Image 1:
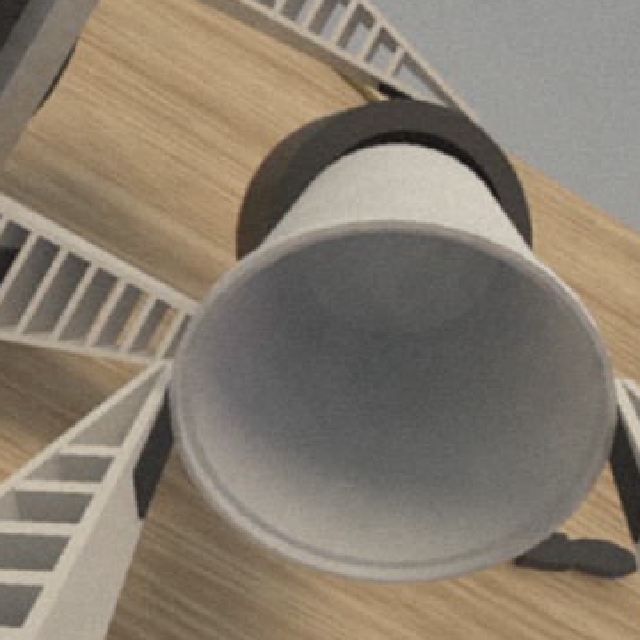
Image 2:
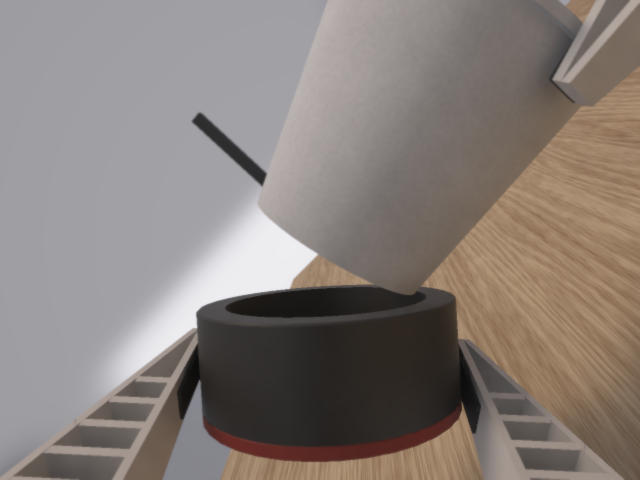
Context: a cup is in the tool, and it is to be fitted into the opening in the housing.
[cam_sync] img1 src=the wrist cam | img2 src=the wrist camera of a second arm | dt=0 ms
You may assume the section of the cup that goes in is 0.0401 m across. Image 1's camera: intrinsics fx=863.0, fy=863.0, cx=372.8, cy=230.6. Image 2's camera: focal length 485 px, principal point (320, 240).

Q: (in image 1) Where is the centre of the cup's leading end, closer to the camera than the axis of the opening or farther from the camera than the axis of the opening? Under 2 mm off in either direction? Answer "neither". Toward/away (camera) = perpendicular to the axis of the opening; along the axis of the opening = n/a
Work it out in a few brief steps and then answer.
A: Image 1: leading end at (397, 245), opening at (408, 245)
Image 2: leading end at (337, 244), opening at (325, 299)
Let g be the gap along the axis, d the offset away from image 1's camera, and s the offset downward in image 1
s ≈ 0.1 mm
In image 1 it looks -2.1 mm out along the axis: 0.43 g + 0.9 d = -2.1
In image 2 it looks 12.1 mm out along the axis: 0.99 g + 0.13 d + 0.05 s = 12.1
Solving: g = 13.4 mm, d = -8.7 mm
Answer: Closer
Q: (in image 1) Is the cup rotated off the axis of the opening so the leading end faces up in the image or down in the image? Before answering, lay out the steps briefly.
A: Leading end at (397, 245)
50 mm back along its center line: (391, 408)
If it were straight, that would be at (550, 258)
The difference has a component of 164.1 px down in the image
At about 7.4 px/mm, that's 164.1 / 7.4 = 22.2 mm
Its back end leans asin(22.2 / 50) = 26° that way, so its leading end points up in the image
Answer: Up
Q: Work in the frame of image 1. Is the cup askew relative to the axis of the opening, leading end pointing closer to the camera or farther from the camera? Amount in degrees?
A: 23° farther
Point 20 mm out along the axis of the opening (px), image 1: (454, 249)
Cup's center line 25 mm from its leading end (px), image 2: (395, 145)
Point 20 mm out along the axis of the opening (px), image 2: (320, 216)
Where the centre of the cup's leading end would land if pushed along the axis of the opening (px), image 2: (340, 303)
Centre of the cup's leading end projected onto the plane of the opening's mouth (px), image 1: (370, 243)
